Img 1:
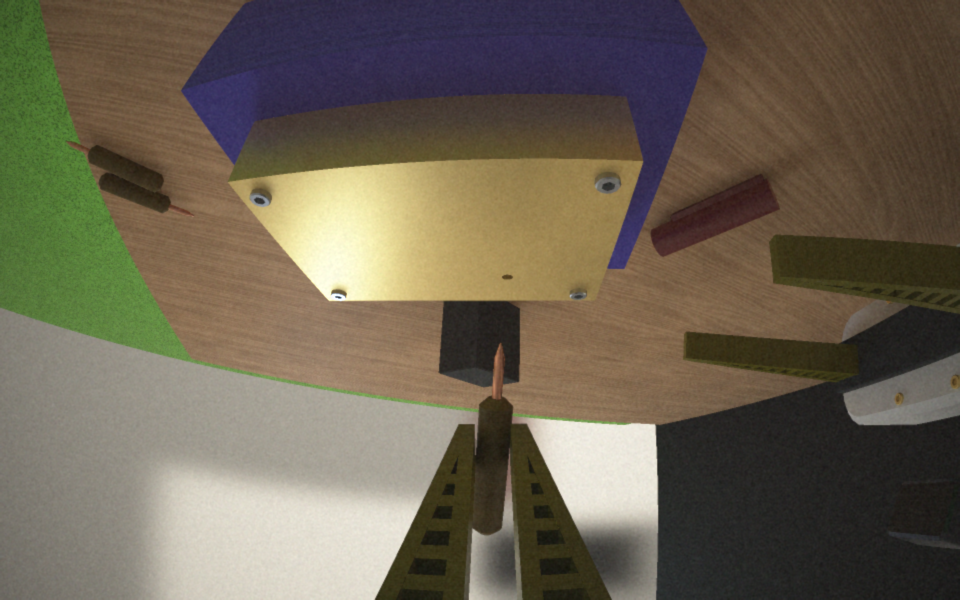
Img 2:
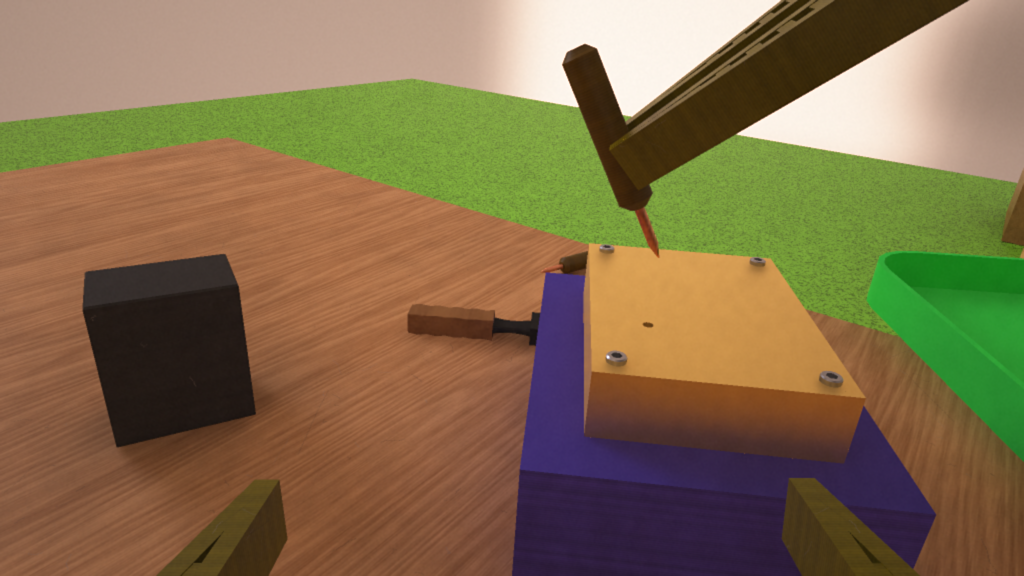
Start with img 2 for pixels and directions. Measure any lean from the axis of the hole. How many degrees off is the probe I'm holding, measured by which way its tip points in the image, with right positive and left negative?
28.1°
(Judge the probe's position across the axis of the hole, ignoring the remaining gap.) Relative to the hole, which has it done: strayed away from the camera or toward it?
away
